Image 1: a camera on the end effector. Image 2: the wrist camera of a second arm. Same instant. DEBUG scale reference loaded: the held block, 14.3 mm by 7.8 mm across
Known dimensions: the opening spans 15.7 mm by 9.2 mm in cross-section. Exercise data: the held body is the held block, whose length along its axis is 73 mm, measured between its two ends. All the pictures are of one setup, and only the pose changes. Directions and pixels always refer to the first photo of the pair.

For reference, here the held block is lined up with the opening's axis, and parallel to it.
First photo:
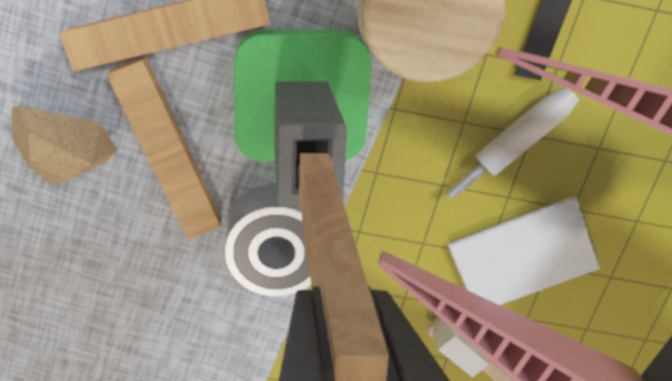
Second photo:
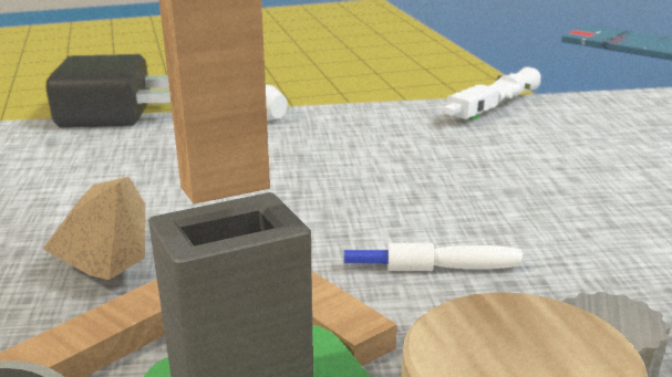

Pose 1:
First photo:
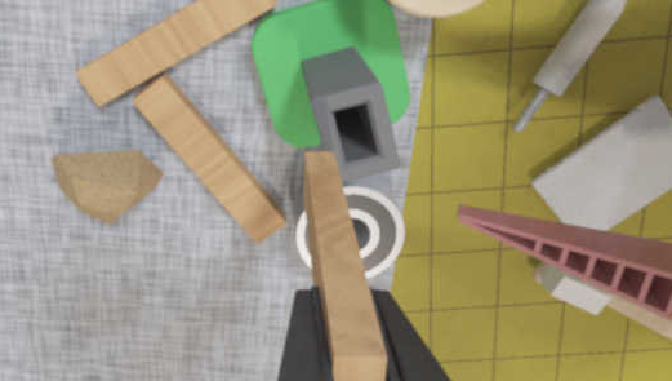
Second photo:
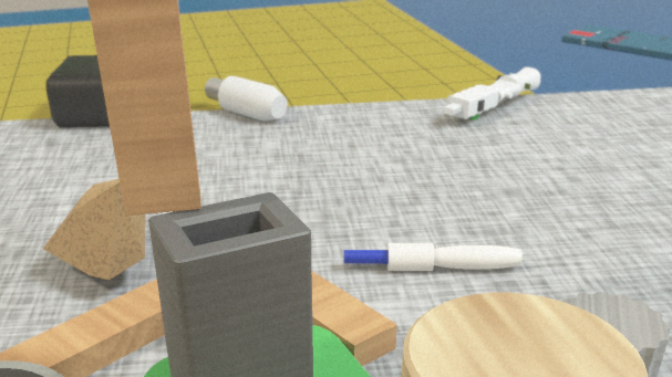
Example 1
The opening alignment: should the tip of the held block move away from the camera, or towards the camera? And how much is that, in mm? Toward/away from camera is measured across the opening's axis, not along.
8 mm towards
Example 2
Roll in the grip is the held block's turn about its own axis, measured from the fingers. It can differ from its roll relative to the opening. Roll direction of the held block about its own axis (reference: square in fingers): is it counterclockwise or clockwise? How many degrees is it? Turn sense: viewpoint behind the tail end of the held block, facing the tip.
0 degrees
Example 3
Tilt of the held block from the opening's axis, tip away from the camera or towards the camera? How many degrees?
1 degree towards
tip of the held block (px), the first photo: x=318, y=175
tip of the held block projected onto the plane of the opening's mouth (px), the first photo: x=318, y=175
